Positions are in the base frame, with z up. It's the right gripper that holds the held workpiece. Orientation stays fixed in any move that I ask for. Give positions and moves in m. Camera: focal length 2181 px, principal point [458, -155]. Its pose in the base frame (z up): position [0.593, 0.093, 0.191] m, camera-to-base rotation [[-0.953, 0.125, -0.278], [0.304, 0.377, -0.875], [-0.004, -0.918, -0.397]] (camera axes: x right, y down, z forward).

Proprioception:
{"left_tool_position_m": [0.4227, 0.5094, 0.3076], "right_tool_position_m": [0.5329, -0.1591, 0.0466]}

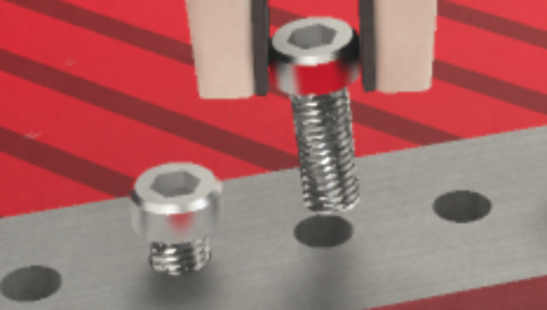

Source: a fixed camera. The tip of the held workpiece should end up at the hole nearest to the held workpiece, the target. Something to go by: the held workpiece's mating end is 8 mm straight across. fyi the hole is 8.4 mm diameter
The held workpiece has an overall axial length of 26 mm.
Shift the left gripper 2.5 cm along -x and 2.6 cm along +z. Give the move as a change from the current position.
[-0.0250, 0.0000, 0.0260]
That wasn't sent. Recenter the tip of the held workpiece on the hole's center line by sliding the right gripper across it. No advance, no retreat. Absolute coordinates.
[0.5341, -0.1598, 0.0466]
